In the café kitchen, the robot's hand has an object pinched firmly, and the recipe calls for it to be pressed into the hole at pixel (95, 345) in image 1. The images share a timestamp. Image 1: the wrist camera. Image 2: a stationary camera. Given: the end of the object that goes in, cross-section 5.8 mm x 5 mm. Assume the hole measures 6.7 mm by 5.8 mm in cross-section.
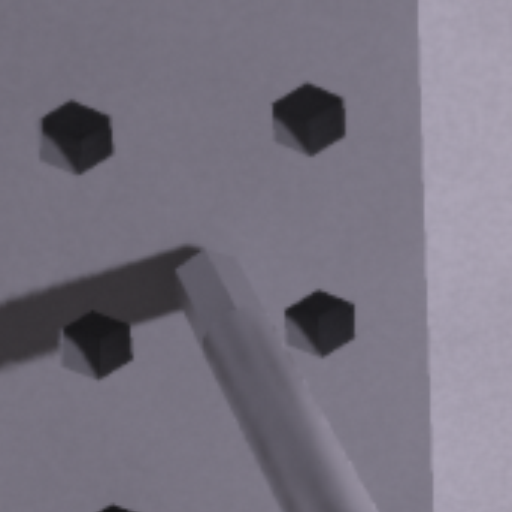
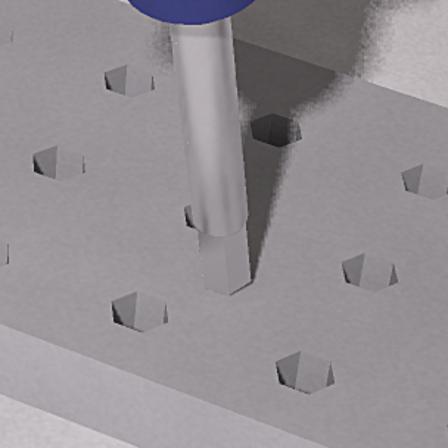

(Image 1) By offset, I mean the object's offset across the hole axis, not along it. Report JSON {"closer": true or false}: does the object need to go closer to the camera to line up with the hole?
{"closer": false}
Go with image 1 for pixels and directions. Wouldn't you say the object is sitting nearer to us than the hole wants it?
Yes
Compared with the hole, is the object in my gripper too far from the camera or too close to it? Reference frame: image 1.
It's too close to the camera.
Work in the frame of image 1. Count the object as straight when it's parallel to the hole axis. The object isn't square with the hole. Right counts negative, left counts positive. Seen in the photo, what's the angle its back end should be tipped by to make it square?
13°
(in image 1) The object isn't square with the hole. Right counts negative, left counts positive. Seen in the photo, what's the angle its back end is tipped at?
-13°
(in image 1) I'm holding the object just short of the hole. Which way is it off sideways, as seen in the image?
Right.
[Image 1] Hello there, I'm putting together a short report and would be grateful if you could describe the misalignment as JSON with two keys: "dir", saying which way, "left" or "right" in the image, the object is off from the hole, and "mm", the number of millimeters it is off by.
{"dir": "right", "mm": 9}
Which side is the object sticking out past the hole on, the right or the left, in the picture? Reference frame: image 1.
right
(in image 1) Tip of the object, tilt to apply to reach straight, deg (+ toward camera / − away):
-4°
